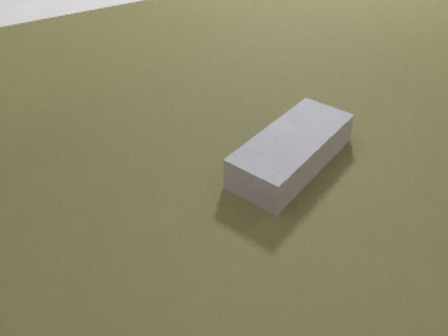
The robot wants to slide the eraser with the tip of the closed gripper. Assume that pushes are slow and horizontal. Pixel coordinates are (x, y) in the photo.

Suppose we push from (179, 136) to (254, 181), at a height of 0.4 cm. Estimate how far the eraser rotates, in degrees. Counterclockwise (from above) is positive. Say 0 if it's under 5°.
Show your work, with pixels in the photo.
In the photo, it goes mostly right.
The center of mass is at (293, 148). Projected to the push's height, it's at (292, 153).
The push's line passes below the center of mass.
Pushing right, below the center of mass, turns it counterclockwise.
Answer: 33
